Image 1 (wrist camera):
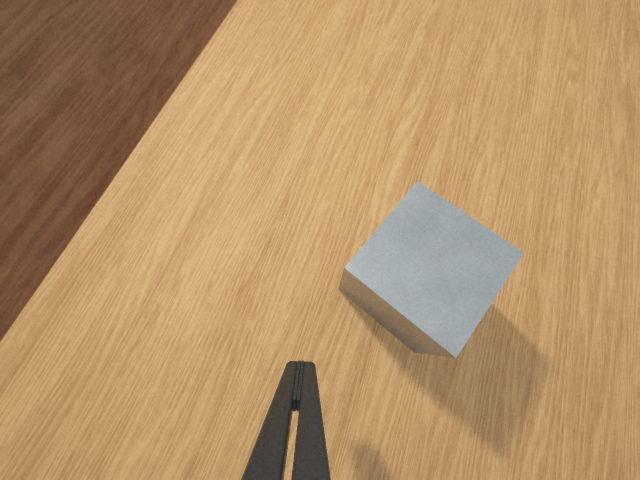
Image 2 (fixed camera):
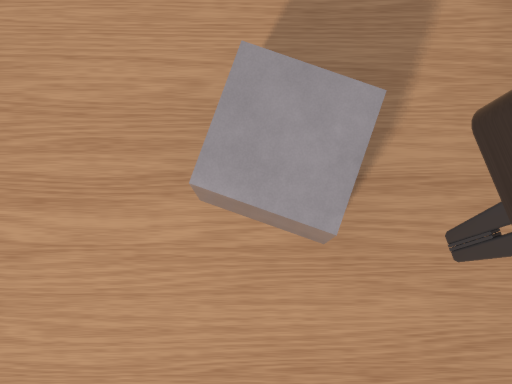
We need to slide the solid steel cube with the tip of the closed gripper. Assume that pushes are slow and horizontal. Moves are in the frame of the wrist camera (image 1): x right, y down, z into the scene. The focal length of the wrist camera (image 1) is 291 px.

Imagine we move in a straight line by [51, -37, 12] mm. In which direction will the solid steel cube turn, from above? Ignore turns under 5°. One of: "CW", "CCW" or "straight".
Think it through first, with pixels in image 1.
The push goes from [301, 365] to [401, 283].
In image 1, it goes mostly right.
The center of mass is at [415, 274]. Projected to the push's height, it's at [426, 266].
The push's line passes through the center of mass.
Pushing right, through the center of mass, slides it with almost no turn.
Answer: straight

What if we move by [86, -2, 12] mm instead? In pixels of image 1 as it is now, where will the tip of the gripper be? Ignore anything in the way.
[471, 351]

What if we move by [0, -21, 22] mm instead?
[303, 310]
